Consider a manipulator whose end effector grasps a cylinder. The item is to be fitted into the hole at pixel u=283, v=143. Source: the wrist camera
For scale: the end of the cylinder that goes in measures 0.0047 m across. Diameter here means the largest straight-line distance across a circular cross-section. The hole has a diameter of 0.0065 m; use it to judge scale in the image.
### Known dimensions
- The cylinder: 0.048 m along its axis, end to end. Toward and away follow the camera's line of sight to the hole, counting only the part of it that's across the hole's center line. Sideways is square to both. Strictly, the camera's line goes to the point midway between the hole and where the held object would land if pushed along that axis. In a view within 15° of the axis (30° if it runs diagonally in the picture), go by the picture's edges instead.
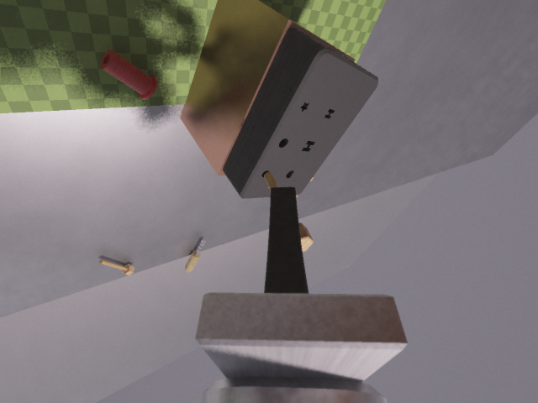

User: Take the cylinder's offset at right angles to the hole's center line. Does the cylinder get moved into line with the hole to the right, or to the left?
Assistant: right

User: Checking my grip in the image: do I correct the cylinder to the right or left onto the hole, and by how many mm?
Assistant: Right, 18.5 mm

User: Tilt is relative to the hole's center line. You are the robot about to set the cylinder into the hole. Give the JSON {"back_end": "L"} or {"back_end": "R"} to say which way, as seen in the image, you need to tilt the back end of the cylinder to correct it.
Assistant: {"back_end": "R"}

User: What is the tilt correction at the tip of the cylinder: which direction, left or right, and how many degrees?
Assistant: Left, 9°

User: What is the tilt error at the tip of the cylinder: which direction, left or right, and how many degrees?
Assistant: Right, 9°
